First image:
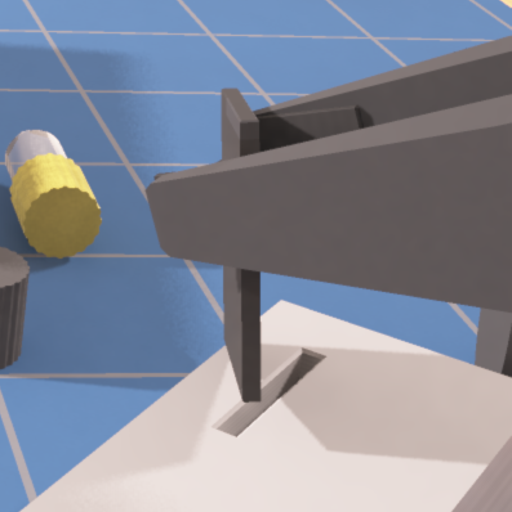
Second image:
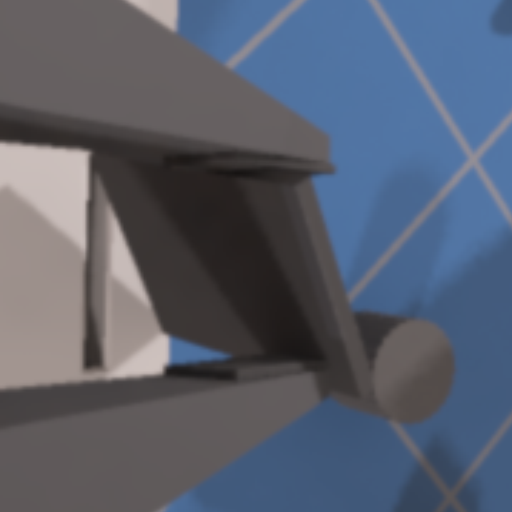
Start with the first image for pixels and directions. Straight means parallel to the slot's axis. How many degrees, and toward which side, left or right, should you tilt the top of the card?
9 degrees, right
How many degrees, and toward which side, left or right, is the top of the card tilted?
9 degrees, left
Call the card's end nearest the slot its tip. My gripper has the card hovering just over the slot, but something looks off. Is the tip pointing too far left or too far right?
Too far right.
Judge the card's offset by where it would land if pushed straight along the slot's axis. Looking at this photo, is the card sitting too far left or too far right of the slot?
It's sitting too far left.
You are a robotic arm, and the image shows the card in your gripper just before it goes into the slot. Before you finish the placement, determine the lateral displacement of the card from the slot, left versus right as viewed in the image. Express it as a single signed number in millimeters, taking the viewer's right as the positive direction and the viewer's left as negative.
-3.8 mm
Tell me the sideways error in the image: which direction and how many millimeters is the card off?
Left, 3.8 mm
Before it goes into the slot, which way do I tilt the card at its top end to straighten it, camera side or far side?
Camera side
